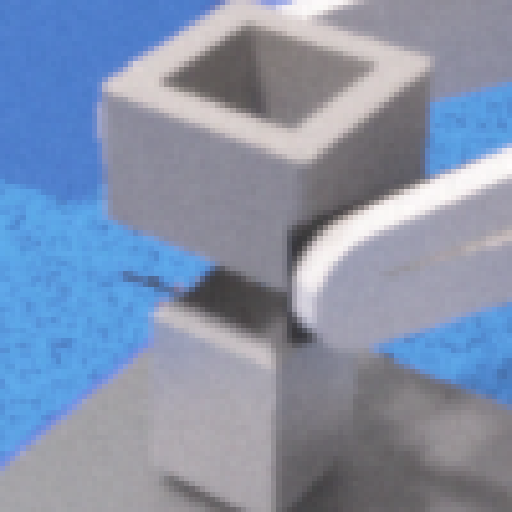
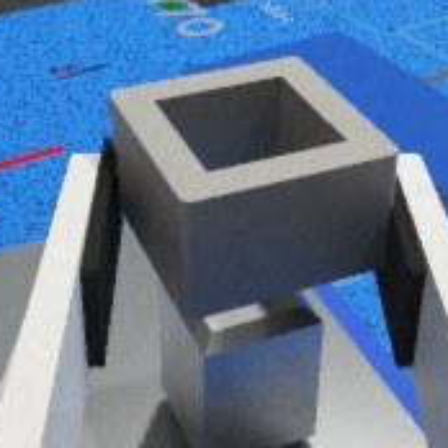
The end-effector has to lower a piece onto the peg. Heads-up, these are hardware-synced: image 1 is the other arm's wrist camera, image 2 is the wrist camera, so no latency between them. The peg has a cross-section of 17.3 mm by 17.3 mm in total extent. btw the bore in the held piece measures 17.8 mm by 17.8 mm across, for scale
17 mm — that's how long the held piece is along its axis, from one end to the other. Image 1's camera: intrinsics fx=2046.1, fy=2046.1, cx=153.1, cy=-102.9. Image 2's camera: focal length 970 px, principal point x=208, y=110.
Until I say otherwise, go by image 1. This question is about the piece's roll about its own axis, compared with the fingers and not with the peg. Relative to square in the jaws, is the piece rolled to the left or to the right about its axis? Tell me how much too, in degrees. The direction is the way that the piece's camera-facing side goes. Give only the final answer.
right, 22 deg

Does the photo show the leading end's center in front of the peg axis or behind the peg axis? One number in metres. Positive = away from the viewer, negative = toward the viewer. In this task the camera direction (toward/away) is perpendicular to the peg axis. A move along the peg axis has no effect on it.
0.002

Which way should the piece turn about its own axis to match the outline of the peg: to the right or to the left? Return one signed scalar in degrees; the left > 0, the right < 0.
0

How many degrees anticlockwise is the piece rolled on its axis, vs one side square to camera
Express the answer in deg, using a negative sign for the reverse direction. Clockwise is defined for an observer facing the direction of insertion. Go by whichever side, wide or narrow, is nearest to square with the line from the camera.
-33

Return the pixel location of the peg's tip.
x=255, y=291

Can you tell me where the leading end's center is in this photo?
x=266, y=203

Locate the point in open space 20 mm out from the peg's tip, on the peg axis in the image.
x=257, y=141

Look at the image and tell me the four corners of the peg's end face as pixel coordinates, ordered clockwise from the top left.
x=174, y=299, x=240, y=246, x=334, y=284, x=271, y=340

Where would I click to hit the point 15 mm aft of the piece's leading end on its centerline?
x=268, y=88

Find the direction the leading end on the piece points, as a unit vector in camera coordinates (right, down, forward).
[0.01, 0.91, 0.41]

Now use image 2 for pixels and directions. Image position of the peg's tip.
x=238, y=287

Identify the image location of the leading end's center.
x=244, y=231

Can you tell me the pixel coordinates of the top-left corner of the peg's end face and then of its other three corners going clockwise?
x=175, y=271, x=261, y=248, x=304, y=305, x=212, y=331

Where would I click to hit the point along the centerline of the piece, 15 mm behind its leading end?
x=247, y=133

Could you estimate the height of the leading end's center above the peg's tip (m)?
0.011 m

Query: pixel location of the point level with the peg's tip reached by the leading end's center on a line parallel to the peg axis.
x=243, y=296

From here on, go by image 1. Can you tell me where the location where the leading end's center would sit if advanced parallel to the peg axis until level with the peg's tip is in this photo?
x=265, y=283

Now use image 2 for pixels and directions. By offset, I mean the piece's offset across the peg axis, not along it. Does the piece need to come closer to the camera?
No.

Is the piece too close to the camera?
Yes.
